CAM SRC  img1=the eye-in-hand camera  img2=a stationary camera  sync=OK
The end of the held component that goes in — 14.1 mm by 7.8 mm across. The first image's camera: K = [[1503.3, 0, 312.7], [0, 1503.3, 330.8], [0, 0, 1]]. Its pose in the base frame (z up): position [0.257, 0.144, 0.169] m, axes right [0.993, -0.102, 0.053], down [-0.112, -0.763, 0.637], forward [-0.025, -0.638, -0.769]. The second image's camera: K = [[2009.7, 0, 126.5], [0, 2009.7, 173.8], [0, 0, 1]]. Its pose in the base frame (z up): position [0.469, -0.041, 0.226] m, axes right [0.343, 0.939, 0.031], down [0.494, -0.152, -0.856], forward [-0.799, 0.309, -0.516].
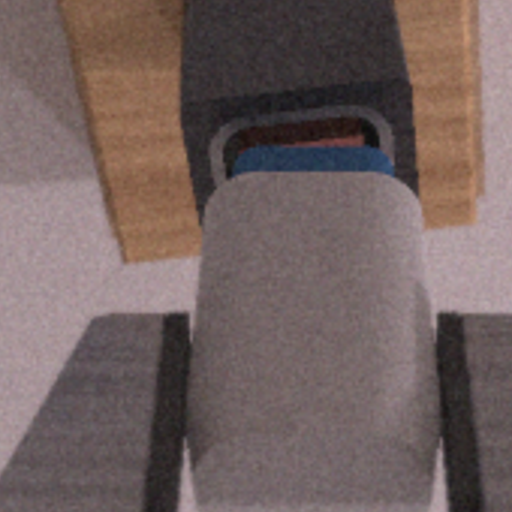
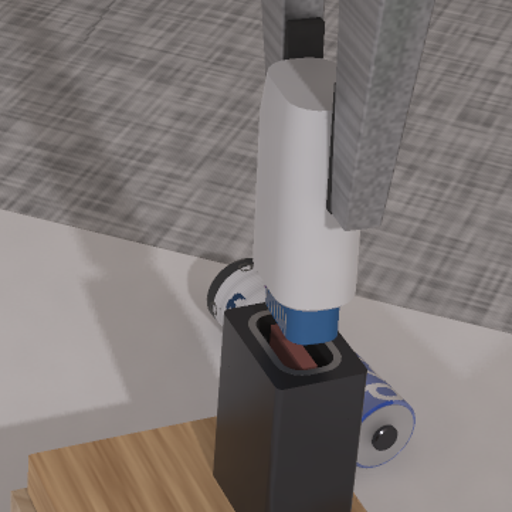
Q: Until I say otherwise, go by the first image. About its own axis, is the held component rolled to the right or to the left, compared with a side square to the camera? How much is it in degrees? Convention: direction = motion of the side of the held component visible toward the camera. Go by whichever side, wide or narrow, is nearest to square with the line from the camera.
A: 0°

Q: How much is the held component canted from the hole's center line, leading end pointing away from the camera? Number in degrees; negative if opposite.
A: 0

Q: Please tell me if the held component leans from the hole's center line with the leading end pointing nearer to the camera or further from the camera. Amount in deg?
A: 0°

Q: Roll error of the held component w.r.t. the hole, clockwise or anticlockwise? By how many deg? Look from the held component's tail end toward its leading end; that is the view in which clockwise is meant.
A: Clockwise, 6°

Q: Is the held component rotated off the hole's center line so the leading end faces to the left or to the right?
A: Right

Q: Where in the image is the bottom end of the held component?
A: (313, 181)

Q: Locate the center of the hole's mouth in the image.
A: (302, 158)

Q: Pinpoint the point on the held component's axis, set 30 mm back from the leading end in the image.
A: (313, 413)

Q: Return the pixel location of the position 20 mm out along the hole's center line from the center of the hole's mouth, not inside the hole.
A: (314, 294)

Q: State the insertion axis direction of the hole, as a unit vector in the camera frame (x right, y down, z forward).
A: [-0.05, -0.64, 0.77]

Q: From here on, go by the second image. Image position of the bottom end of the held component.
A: (300, 318)

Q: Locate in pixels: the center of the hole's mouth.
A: (294, 340)

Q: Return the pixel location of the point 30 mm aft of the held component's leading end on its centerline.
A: (312, 134)

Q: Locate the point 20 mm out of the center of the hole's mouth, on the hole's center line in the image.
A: (304, 225)

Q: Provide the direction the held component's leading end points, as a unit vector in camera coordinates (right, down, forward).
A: [-0.01, 0.88, 0.47]

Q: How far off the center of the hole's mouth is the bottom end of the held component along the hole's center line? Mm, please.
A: 4.4 mm

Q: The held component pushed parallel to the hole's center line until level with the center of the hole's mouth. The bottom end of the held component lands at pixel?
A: (298, 343)

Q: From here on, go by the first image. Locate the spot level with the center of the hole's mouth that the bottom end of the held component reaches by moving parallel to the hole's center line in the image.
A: (310, 154)
